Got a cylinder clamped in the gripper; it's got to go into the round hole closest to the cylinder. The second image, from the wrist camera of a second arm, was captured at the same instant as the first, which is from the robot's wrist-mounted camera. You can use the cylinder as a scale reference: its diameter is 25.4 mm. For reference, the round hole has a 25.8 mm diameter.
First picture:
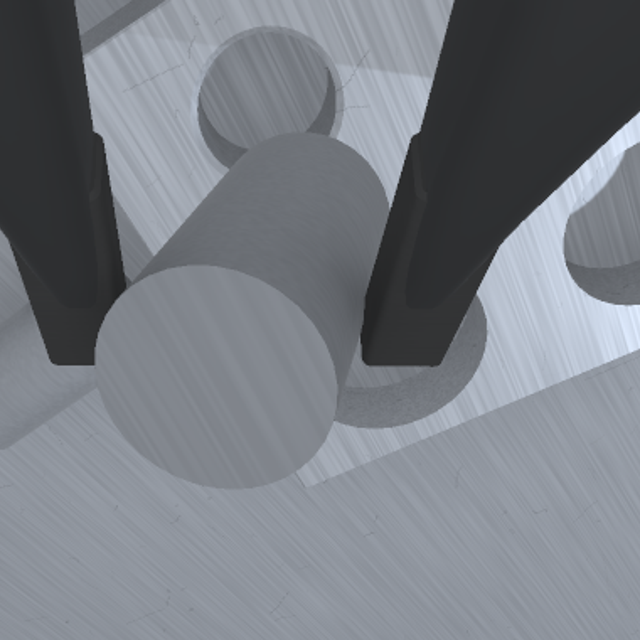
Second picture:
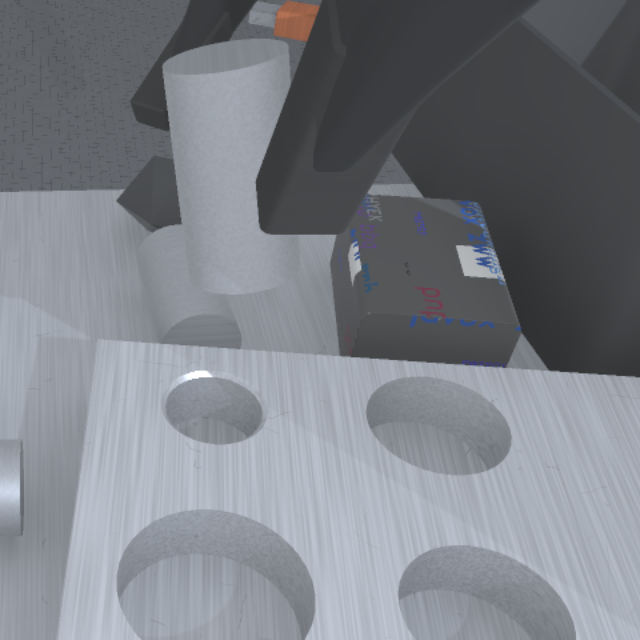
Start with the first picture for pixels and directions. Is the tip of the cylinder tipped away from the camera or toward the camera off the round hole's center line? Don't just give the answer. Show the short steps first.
Tip at (301, 225)
30 mm back along its center line: (253, 312)
If it were straight, that would be at (319, 330)
The difference has a component of 25.7 px toward the camera
At about 7.56 px/mm, that's 25.7 / 7.56 = 3.4 mm
Its rear end leans asin(3.4 / 30) = 7° that way, so its tip points away from the camera
=> away
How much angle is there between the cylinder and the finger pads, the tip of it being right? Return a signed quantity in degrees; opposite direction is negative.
15
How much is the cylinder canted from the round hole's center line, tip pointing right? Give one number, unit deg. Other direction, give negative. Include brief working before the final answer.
Tip at (301, 225)
30 mm back along its center line: (253, 312)
If it were straight, that would be at (319, 330)
The difference has a component of 62.8 px left
At about 8.59 px/mm, that's 62.8 / 8.59 = 7.3 mm
Its rear end leans asin(7.3 / 30) = 14° that way, so its tip points right
=> 14
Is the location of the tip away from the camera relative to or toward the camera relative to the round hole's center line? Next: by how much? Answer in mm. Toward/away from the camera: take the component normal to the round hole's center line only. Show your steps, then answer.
The first picture: tip at (301, 225), round hole at (266, 111)
The second picture: tip at (243, 268), round hole at (214, 405)
Let g be the gap along the axis, d the offset away from the first picture's camera, and s the offset to the right in the first picture
s ≈ 2.5 mm
In the first picture it looks 15.6 mm out along the axis: 0.29 g + 0.96 d - 0.02 s = 15.6
In the second picture it looks 32.3 mm out along the axis: 0.72 g - 0.68 d - 0.14 s = 32.3
Solving: g = 47.3 mm, d = 2.0 mm
=> away, 2.0 mm
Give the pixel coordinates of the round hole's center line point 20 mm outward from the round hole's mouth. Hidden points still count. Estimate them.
(272, 149)
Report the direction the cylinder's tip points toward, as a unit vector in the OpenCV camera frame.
[0.28, -0.59, 0.76]
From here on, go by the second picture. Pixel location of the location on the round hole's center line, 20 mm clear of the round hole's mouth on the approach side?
(222, 349)
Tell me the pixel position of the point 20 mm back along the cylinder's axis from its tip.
(236, 186)
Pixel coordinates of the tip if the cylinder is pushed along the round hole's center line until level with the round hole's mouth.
(220, 413)
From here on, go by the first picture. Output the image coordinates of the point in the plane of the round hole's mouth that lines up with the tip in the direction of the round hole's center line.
(282, 120)
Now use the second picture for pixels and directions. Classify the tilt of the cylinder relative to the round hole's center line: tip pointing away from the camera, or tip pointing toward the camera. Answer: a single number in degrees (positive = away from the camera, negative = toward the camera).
-9
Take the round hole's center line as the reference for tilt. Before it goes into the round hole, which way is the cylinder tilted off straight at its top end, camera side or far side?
Far side
